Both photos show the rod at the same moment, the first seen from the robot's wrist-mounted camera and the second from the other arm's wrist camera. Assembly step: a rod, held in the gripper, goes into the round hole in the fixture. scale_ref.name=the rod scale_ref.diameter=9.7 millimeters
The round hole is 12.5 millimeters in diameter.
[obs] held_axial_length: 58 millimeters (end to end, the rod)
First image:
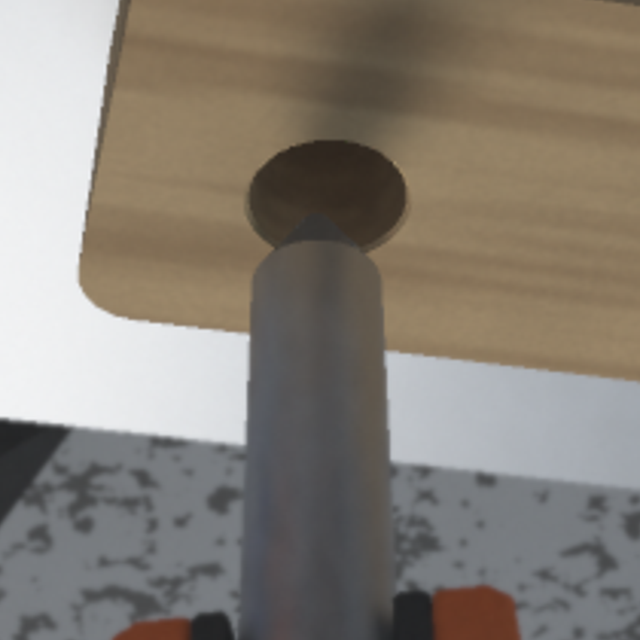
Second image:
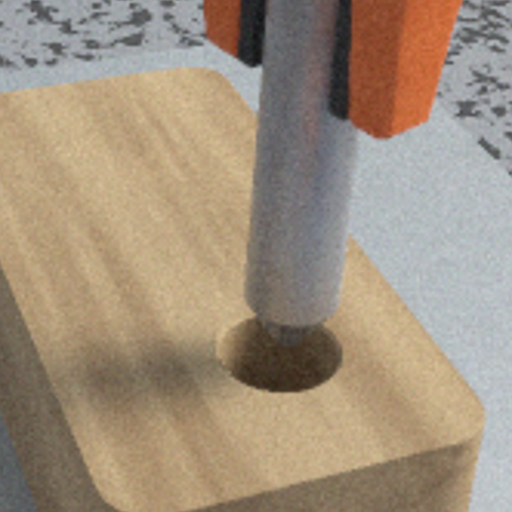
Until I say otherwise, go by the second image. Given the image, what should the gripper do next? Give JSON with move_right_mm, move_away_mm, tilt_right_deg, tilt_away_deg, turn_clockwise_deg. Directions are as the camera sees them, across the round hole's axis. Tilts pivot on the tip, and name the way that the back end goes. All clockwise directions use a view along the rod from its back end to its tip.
{"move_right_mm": -0.7, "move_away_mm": 0.6, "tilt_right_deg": 0, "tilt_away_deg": 0, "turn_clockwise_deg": 0}
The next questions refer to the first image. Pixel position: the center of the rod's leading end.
(316,223)
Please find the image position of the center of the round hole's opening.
(328,201)
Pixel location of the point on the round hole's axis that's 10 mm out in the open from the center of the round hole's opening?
(330,309)
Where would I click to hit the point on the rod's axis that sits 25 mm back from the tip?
(318,538)
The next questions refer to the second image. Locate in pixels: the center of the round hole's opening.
(278,350)
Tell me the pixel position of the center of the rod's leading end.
(287,340)
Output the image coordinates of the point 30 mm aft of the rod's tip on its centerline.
(313,88)
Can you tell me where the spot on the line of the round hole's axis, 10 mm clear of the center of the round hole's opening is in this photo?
(285,273)
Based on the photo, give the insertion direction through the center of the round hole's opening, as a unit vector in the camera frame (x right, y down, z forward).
[-0.05, 0.85, 0.52]
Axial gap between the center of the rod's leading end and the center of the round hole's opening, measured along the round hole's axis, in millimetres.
2 mm
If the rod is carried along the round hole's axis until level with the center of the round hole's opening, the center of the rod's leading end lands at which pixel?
(285,354)
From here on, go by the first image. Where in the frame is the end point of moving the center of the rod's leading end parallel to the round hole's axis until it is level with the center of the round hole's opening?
(316,203)
